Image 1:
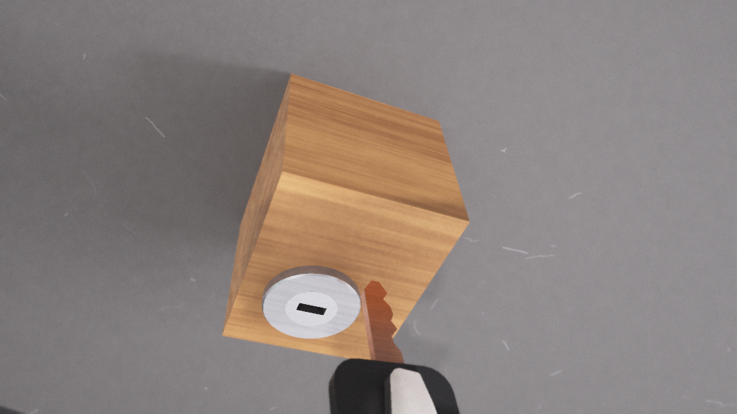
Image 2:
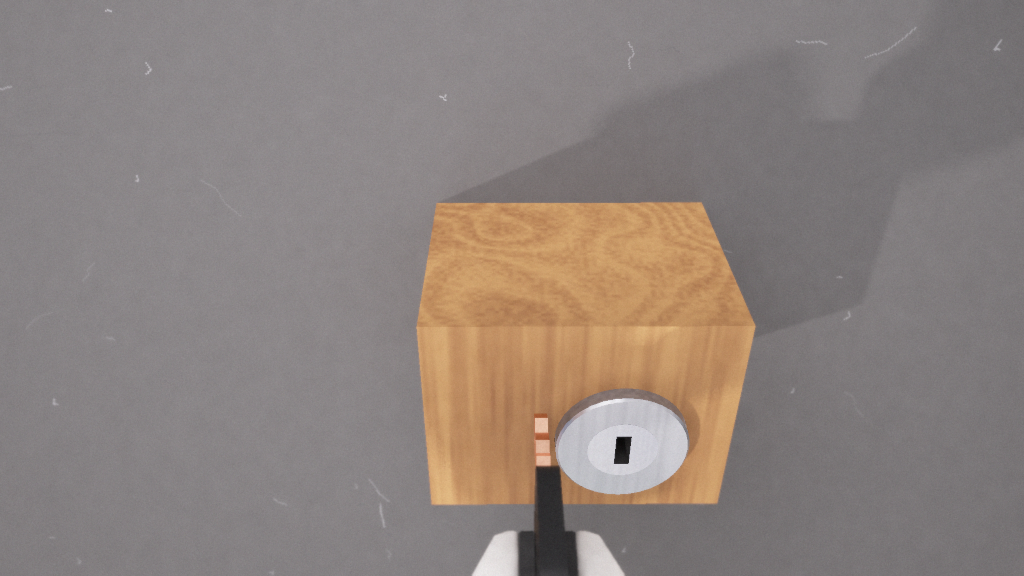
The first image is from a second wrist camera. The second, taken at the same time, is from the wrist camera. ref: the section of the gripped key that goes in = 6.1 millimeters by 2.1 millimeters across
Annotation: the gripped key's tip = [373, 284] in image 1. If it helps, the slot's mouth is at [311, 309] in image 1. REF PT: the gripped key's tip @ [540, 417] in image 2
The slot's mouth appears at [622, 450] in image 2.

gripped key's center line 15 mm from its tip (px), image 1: [383, 340]
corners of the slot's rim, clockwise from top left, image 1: [299, 302], [326, 308], [323, 315], [296, 309]
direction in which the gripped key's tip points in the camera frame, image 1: [-0.13, -0.65, 0.75]
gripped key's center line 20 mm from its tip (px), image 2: [544, 509]
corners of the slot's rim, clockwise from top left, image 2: [616, 436], [631, 436], [628, 463], [613, 463]
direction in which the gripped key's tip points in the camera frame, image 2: [0.00, -0.50, 0.87]
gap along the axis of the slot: 2 mm
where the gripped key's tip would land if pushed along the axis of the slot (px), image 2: [539, 408]
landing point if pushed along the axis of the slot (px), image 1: [372, 277]

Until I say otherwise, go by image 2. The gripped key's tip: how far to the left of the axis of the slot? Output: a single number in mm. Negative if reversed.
13

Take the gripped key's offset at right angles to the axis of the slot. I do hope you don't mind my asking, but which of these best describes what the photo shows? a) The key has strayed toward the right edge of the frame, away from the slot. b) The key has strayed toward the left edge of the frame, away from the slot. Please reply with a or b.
b

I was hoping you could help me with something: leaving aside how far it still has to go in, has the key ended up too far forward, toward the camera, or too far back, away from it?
forward

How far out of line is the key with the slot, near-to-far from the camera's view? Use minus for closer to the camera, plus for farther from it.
-11 mm

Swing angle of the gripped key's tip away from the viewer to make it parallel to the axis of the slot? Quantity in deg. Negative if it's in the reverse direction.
-4

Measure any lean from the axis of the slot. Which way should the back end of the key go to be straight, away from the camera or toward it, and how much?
Away from the camera, 4 degrees.

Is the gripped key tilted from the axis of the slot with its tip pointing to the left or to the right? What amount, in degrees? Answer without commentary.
0°

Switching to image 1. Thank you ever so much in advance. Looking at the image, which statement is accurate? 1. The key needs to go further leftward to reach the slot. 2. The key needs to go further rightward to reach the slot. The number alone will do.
1

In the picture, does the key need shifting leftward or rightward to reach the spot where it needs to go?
It needs shifting leftward.
